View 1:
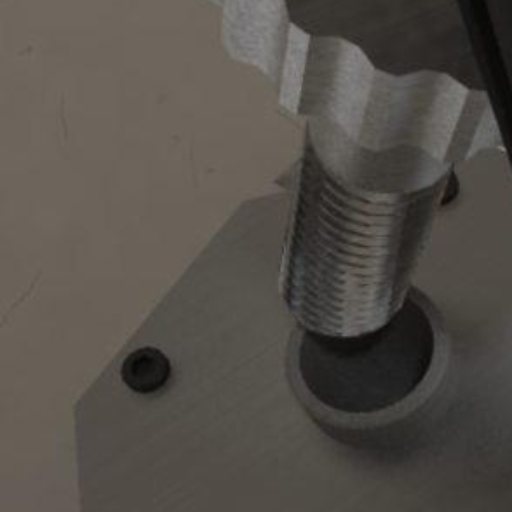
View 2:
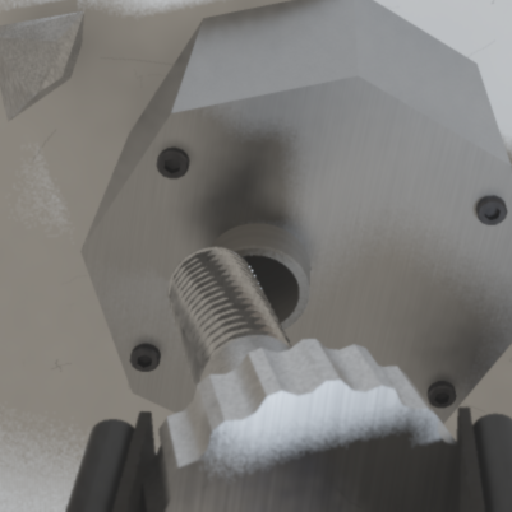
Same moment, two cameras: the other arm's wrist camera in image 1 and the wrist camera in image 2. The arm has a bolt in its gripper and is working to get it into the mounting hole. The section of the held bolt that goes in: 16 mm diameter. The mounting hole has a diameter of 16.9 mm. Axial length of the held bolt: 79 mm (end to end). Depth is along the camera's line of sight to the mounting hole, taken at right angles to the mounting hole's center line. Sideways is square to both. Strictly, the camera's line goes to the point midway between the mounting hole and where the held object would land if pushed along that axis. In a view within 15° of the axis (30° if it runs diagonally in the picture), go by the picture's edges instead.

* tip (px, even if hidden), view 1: (342, 283)
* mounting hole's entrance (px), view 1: (366, 349)
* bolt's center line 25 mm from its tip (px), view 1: (367, 192)
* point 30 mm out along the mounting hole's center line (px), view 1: (301, 237)
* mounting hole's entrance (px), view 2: (254, 293)
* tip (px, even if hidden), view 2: (210, 285)
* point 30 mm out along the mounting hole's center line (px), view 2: (241, 404)
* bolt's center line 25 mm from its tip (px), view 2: (233, 342)
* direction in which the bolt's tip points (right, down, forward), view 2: [-0.32, -0.13, 0.94]
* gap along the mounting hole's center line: 2.7 mm
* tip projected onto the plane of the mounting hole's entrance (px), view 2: (211, 277)
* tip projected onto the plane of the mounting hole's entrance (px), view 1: (347, 292)

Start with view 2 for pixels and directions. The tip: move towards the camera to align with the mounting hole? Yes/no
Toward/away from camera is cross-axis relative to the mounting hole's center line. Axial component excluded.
no

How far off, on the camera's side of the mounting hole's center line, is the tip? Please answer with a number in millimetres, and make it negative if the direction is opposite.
2.3

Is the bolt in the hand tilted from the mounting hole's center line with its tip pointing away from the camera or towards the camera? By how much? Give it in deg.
16° away

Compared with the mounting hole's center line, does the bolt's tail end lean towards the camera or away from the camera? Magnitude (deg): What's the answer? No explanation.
16° towards

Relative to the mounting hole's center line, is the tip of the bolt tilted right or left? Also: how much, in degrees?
13° left

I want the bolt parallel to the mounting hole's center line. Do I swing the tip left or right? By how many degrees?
13° right
